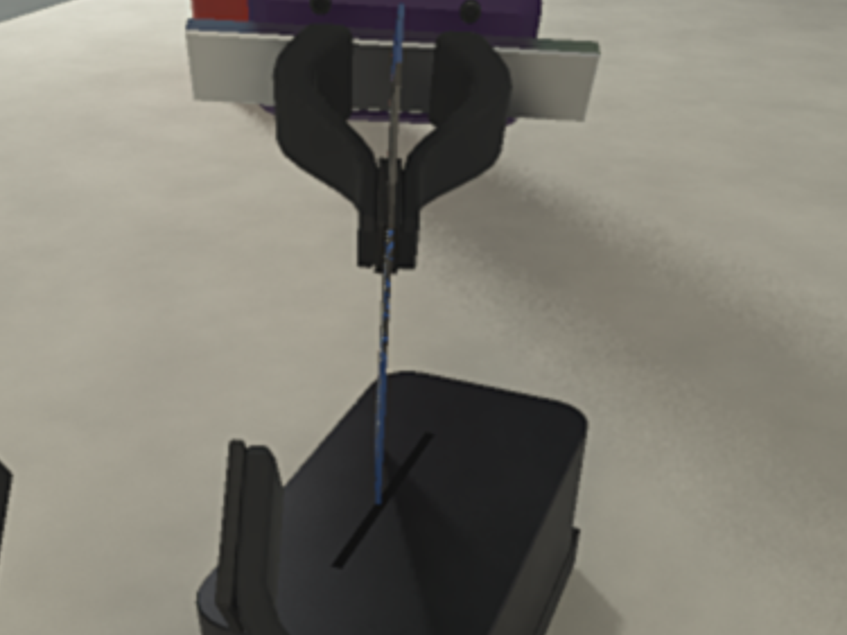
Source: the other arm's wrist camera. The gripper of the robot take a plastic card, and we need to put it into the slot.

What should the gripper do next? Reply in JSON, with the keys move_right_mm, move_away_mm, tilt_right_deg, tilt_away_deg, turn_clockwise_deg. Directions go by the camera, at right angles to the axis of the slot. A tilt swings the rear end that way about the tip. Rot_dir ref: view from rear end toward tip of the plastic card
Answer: {"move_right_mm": 2.3, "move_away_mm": 3.7, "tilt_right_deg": -3, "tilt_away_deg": -19, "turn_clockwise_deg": 23}

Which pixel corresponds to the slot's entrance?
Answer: (387, 494)

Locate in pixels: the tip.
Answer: (377, 466)

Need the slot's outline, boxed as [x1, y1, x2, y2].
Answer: [330, 431, 435, 569]

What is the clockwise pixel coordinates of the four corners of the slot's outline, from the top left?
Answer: (425, 431), (435, 434), (341, 569), (330, 566)

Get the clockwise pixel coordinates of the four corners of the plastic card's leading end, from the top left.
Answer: (374, 438), (378, 438), (380, 502), (375, 502)

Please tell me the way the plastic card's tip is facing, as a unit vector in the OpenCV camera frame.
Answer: [-0.05, 0.94, 0.34]

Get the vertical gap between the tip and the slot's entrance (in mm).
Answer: 10.3 mm

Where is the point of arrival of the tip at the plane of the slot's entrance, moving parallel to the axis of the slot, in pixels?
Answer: (377, 504)

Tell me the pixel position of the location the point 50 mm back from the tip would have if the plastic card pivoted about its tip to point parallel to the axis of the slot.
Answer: (376, 246)
